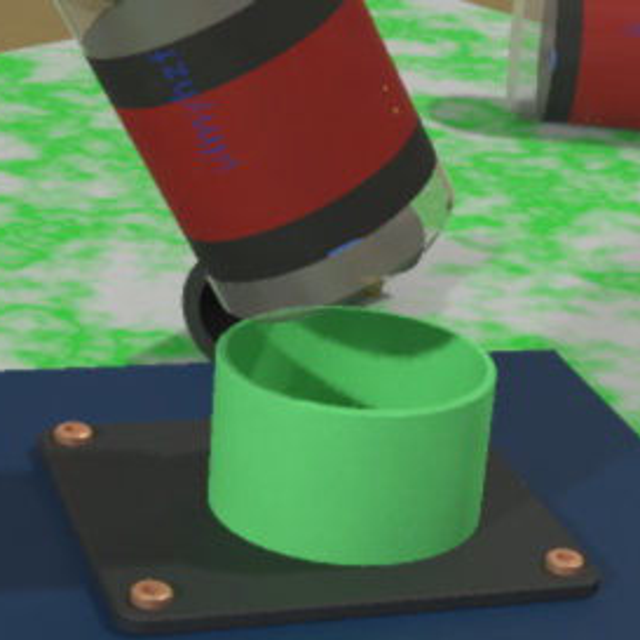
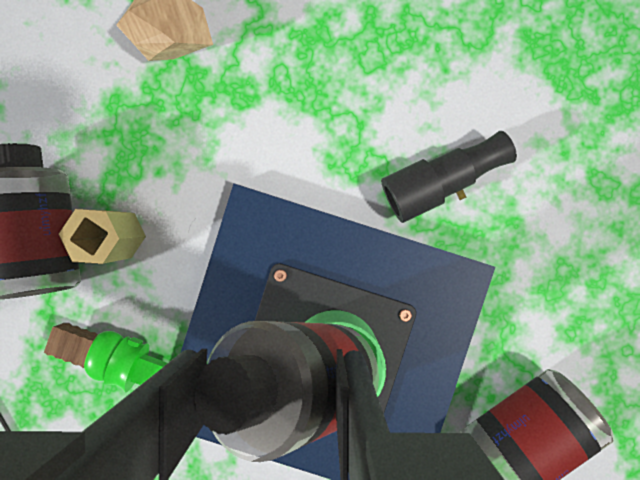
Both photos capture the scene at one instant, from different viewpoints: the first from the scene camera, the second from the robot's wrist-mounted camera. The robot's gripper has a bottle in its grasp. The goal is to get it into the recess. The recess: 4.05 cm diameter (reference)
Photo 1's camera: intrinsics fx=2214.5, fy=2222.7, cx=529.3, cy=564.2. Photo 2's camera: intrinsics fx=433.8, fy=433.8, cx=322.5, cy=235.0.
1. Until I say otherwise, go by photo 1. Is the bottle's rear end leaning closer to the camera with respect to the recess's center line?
Yes

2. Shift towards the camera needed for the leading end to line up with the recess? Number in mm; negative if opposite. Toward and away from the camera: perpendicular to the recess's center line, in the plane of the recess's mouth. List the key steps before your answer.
Photo 1: leading end at [342, 255], recess at [357, 356]
Photo 2: leading end at [334, 373], recess at [336, 370]
Let g be the gap along the axis, d the offset away from photo 1's camera, and s the offset to the right in photo 1
s ≈ -3.6 mm
In photo 1 it looks 15.0 mm out along the axis: 0.93 g + 0.37 d = 15.0
In photo 2 it looks 0.9 mm out along the axis: 0.33 g - 0.7 d + 0.63 s = 0.9
Solving: g = 15.1 mm, d = 2.6 mm
=> 2.6

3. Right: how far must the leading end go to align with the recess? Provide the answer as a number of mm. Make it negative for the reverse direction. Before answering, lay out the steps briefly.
Leading end at [342, 255], recess at [357, 356]
Gap along the axis ≈ 15.2 mm
Pushed straight in, it lands at [334, 348]
Its miss has a component of 23.2 px left
Scale that way ≈ 6.48 px/mm
Offset = 23.2 / 6.48 = 3.6 mm
=> 3.6

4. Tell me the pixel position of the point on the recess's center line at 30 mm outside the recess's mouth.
[373, 168]

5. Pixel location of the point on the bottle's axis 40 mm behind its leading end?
[221, 21]

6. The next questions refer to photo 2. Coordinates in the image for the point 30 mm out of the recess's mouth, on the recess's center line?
[339, 398]

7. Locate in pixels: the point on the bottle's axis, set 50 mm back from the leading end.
[263, 387]

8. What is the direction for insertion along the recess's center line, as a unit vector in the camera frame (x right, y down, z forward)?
[0.00, -0.03, 1.00]

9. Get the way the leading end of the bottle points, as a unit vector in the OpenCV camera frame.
[0.45, 0.19, 0.87]

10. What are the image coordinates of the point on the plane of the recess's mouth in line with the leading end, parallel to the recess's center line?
[333, 361]

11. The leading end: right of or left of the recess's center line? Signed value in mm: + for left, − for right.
0.9

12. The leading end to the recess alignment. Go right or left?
Right

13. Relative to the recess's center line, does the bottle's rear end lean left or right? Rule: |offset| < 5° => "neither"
Left

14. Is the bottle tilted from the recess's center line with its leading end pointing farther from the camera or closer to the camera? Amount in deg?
Farther, 17°

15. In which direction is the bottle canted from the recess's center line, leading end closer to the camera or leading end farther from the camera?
Farther
